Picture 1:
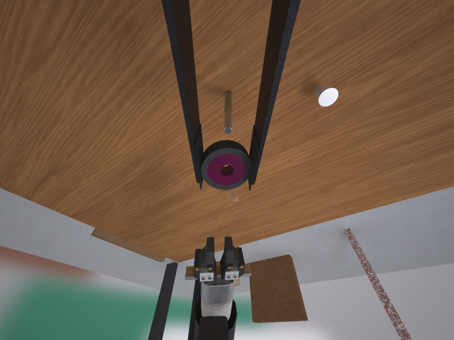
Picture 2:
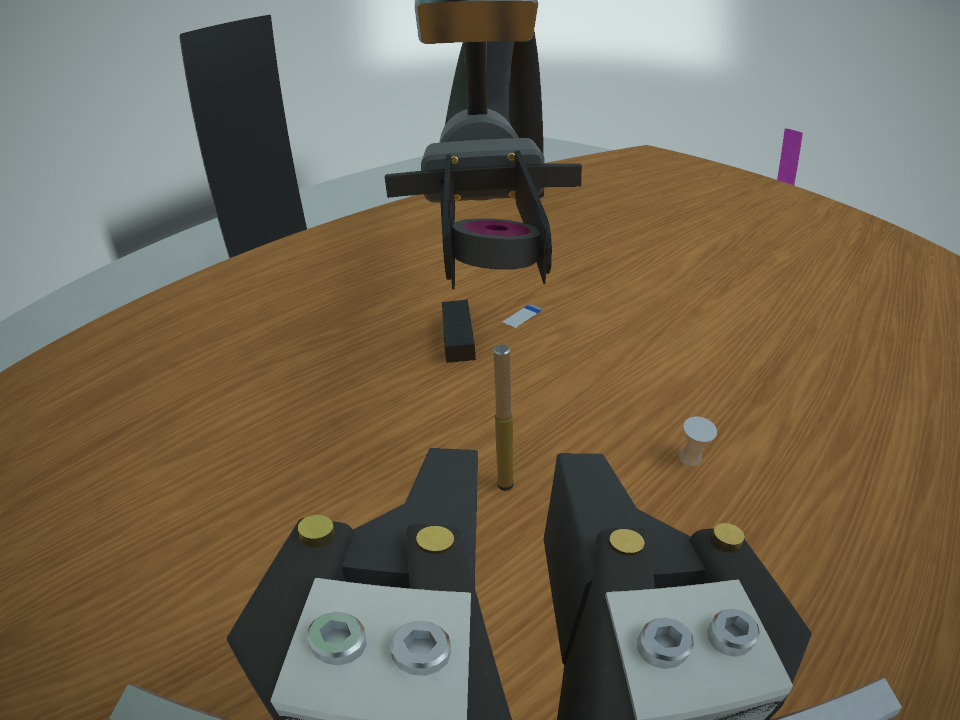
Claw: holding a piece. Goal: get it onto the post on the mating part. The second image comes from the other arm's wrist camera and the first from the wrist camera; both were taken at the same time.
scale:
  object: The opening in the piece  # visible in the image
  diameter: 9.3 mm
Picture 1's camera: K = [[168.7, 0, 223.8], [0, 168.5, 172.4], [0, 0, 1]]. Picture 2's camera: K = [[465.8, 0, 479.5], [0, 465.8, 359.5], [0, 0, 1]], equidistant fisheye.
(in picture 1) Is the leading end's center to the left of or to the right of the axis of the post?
left

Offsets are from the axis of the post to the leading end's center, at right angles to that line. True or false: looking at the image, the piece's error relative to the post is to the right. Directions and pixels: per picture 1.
False

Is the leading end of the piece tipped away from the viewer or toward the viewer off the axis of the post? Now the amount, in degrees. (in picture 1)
away, 7°

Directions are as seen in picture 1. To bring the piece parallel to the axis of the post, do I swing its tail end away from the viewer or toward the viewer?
away
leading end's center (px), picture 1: x=225, y=161
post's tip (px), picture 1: x=227, y=130
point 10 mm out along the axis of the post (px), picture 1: x=227, y=136
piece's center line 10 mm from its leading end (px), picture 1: x=226, y=169
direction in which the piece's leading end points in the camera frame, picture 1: [-0.10, -0.59, 0.80]
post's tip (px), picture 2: x=501, y=348
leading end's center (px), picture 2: x=494, y=256
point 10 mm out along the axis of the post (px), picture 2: x=501, y=330
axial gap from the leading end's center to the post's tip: 45.8 mm
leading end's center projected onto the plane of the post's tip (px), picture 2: x=498, y=348
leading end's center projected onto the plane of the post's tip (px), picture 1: x=226, y=130
